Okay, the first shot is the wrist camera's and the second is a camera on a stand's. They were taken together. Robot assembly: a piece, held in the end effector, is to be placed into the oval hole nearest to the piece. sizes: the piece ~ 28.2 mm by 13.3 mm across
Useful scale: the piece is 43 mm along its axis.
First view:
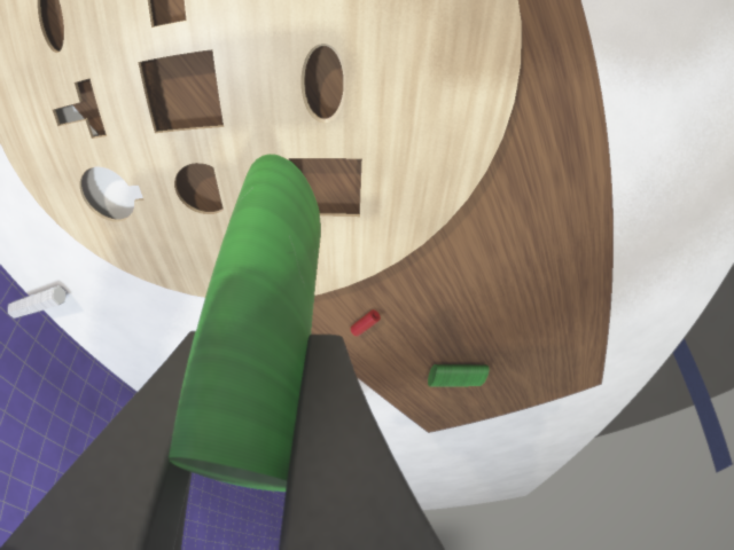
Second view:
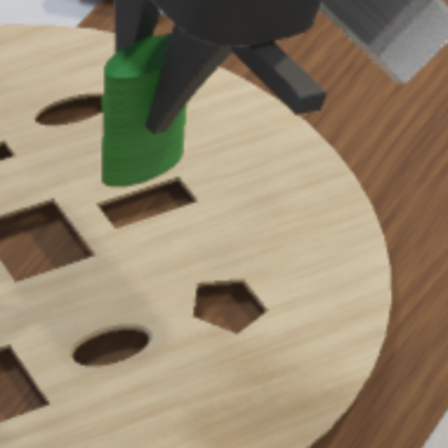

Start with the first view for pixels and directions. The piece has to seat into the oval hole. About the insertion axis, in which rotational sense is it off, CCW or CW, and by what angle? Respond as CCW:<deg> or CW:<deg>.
CCW:2

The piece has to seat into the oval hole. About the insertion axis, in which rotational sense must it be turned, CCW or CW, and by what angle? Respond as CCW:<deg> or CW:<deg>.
CW:2

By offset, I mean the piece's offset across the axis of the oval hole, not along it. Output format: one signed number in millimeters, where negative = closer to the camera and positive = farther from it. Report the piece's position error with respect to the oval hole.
-1.0

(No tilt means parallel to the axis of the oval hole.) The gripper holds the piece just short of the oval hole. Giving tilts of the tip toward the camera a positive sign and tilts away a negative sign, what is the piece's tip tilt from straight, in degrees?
+5°

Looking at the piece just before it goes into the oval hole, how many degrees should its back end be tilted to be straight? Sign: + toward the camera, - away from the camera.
+5°
